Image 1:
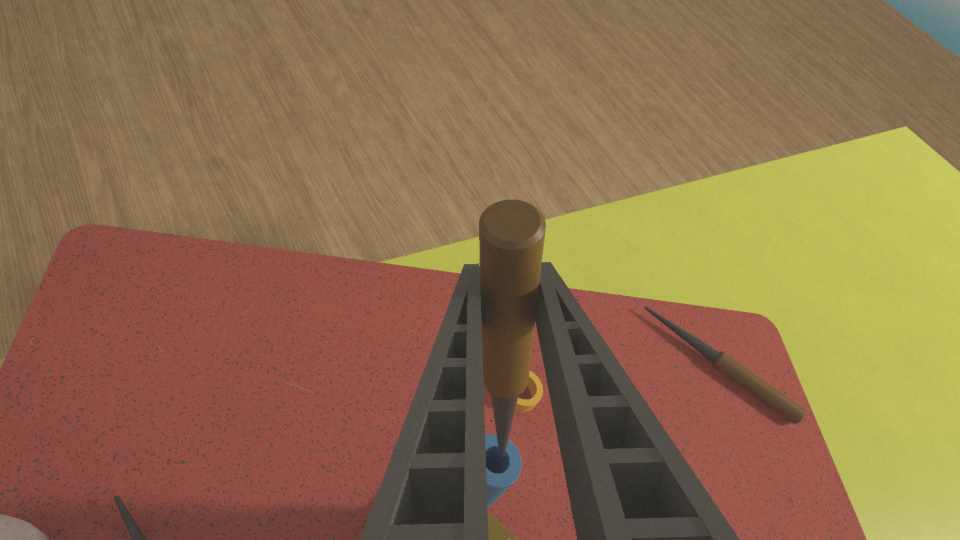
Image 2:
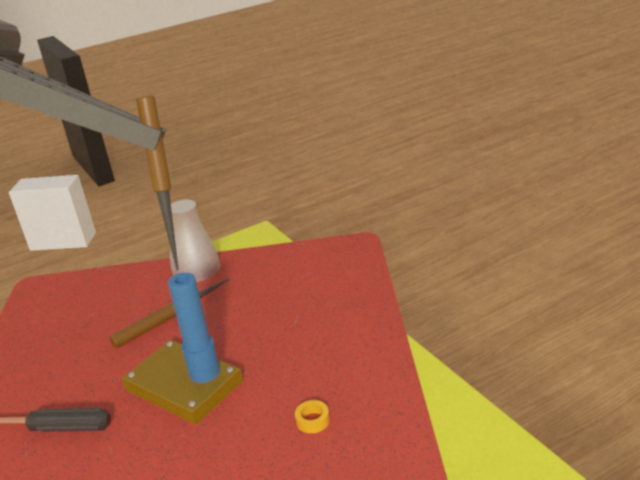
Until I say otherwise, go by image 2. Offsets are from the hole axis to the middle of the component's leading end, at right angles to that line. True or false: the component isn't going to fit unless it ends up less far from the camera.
True
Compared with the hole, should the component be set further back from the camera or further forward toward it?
Further forward
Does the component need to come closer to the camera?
Yes.
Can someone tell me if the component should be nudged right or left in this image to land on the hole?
It should be nudged right.
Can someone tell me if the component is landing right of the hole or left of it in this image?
It's landing left of it.
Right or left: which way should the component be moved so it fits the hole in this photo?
right
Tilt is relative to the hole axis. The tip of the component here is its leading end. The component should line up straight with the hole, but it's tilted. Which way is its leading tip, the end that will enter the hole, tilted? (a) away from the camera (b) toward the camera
b
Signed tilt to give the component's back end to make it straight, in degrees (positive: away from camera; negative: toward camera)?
-18°
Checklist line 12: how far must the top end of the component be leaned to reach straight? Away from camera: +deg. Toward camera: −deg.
-18°
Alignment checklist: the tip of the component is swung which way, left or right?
left
